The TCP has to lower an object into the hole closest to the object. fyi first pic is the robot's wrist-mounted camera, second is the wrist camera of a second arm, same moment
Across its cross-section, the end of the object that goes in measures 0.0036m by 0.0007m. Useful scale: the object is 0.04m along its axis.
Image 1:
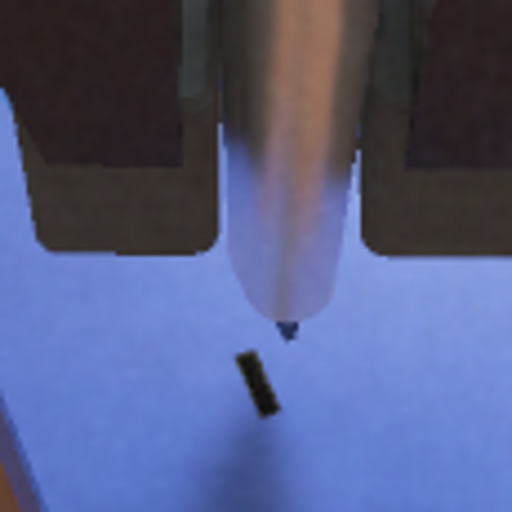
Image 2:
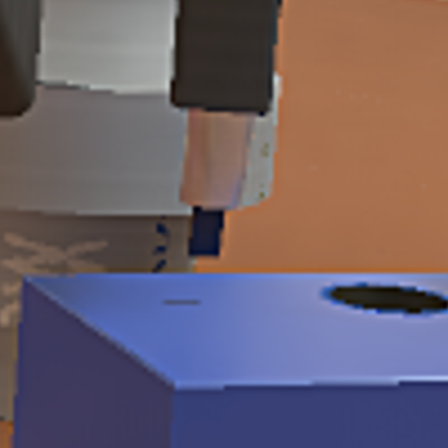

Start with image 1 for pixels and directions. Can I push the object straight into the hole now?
No. Swing the object's tail end 3° toward the viewer, pivoting on its tip. Move the object 1.1 mm to the left and 2.1 mm toward the viewer. Then push it straight in.

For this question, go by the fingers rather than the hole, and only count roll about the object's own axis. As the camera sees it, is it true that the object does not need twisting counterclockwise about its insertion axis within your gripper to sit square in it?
Yes

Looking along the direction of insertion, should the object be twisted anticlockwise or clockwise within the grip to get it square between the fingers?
clockwise
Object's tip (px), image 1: [278, 315]
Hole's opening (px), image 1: [257, 383]
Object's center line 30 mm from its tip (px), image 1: [294, 33]
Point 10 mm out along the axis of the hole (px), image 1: [258, 318]
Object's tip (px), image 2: [203, 256]
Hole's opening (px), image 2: [181, 300]
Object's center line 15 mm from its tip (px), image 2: [219, 125]
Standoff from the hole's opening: 5.5 mm
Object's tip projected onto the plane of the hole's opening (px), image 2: [199, 304]
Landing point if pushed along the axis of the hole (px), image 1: [277, 351]

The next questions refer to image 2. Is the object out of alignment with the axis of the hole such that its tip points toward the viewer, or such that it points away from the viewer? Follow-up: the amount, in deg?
Away, 1°

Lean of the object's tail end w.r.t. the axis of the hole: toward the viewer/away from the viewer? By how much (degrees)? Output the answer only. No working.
Toward, 1°
